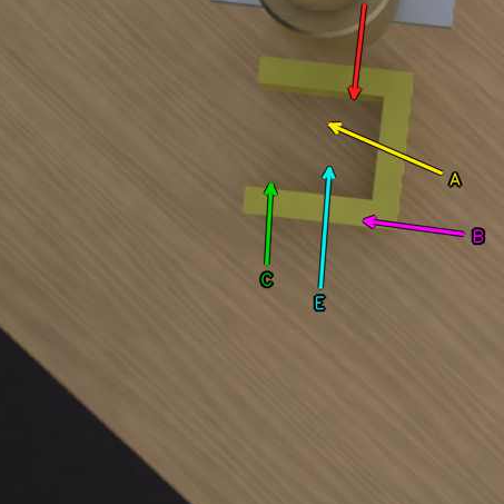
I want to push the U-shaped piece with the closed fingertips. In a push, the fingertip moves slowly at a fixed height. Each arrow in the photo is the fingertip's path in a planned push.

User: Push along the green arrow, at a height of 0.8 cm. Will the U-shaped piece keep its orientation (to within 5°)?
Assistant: No
